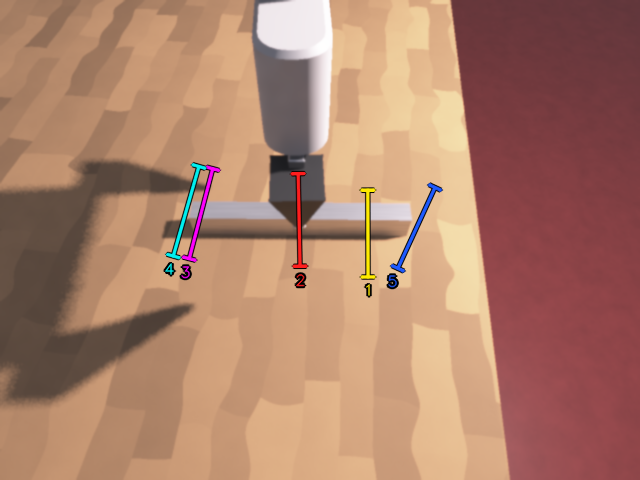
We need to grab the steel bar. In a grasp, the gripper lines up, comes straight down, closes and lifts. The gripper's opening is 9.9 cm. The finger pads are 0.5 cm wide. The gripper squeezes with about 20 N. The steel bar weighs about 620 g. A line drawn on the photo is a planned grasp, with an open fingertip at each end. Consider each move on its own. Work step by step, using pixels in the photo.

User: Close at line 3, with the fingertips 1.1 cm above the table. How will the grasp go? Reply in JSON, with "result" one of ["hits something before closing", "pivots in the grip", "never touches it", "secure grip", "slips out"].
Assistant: Open fingertips: [189, 258] and [212, 168]
Way in: clear.
The fingers overlap it by 1.3 cm from their tips.
Width at the pads: 1.7 cm
Once gripped, the pads press on it head-on.
Weight: about 620 g
Center of mass: [301, 218], 8.8 cm horizontally from the middle of where it's gripped
That's more twist than the pads can resist.
Answer: {"result": "pivots in the grip"}

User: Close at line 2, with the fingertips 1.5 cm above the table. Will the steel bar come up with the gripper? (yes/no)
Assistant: Open fingertips: [298, 173] and [300, 266]
Way in: clear.
The fingers overlap it by 0.9 cm from their tips.
Width at the pads: 1.7 cm
Once gripped, the pads press on it head-on.
Weight: about 620 g
Center of mass: [301, 218], 0.2 cm horizontally from the middle of where it's gripped
The pads can hold that.
Answer: yes
